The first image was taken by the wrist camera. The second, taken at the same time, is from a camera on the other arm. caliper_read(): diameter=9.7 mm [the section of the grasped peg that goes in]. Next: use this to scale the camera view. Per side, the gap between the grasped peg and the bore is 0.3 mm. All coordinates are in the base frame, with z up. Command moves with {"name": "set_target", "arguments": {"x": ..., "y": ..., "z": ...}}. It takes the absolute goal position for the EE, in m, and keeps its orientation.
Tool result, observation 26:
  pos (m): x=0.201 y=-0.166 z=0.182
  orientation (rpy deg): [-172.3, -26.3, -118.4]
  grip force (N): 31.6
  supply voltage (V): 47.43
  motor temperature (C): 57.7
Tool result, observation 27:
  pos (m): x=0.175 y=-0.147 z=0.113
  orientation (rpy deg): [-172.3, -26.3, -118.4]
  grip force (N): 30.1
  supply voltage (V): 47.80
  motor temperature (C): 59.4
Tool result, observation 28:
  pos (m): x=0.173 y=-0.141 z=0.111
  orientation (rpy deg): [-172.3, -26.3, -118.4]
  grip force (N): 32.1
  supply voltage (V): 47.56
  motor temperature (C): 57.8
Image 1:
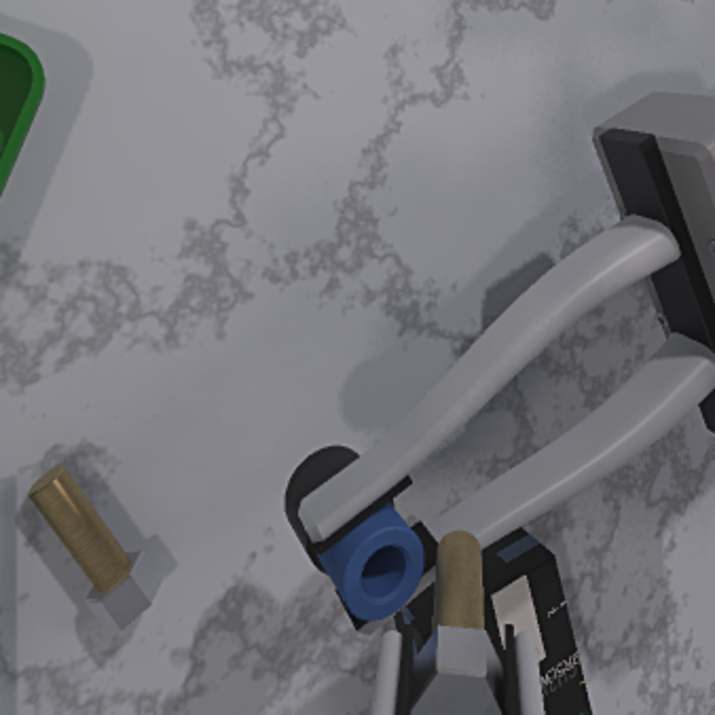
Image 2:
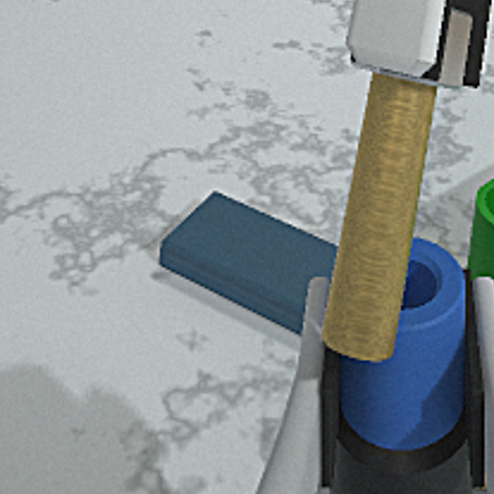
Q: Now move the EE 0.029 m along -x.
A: {"name": "set_target", "arguments": {"x": 0.144, "y": -0.141, "z": 0.111}}
